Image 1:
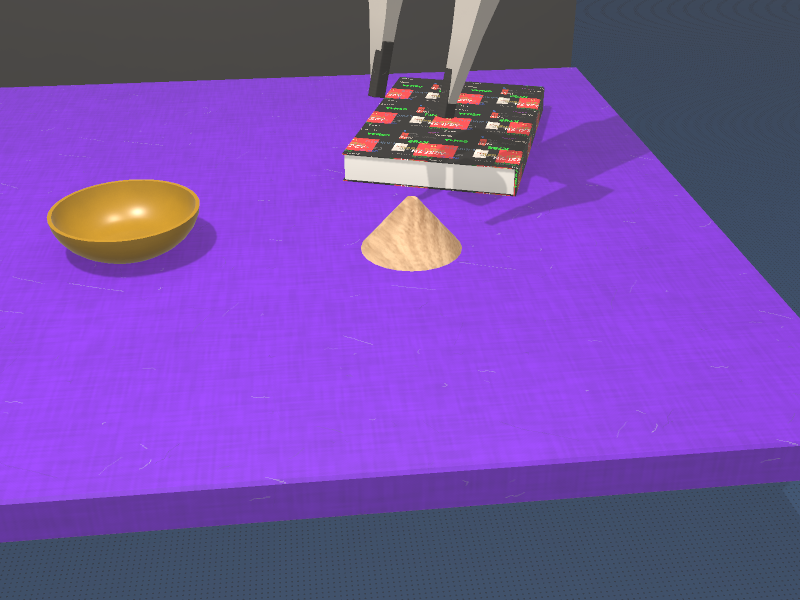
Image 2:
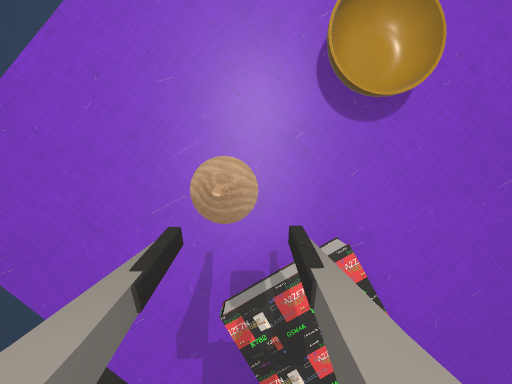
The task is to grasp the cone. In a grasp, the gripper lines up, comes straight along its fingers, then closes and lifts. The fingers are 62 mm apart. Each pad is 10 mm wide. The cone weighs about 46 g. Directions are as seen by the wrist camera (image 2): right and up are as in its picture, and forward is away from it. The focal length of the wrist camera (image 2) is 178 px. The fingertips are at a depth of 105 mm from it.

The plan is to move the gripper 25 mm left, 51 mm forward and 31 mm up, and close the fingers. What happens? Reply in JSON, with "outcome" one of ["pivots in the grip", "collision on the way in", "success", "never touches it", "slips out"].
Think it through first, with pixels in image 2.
Open fingertips: (178, 186) and (249, 185)
Their height above the table: 50 mm
Way in: clear.
Between the pads: nothing. They close 7 mm short of it.
Answer: {"outcome": "never touches it"}

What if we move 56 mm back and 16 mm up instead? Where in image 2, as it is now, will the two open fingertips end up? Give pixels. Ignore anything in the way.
(97, 227) and (325, 224)

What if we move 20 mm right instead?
(216, 236) and (322, 234)

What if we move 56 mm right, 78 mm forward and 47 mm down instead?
(268, 263) and (328, 262)
